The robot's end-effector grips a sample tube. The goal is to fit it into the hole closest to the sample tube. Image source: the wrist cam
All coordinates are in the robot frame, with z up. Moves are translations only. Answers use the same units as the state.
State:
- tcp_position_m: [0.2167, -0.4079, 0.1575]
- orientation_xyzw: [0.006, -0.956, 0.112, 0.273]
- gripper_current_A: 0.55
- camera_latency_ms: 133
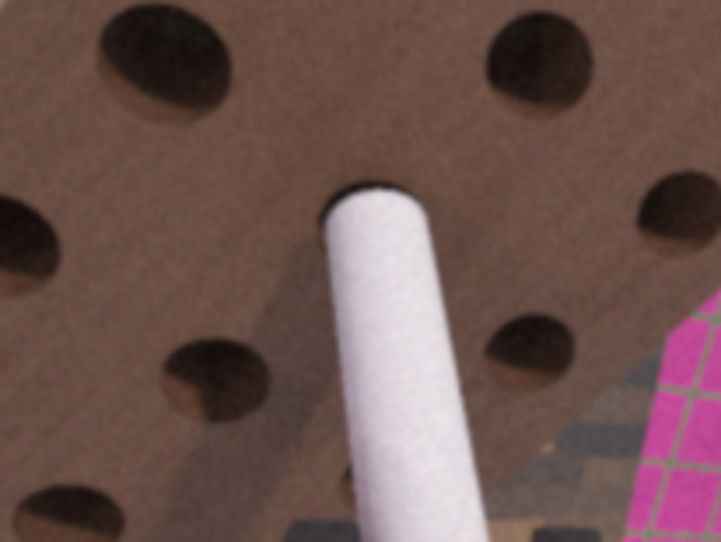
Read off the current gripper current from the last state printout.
0.55 A
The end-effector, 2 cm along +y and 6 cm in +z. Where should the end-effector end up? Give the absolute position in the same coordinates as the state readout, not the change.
[0.2167, -0.3879, 0.2175]
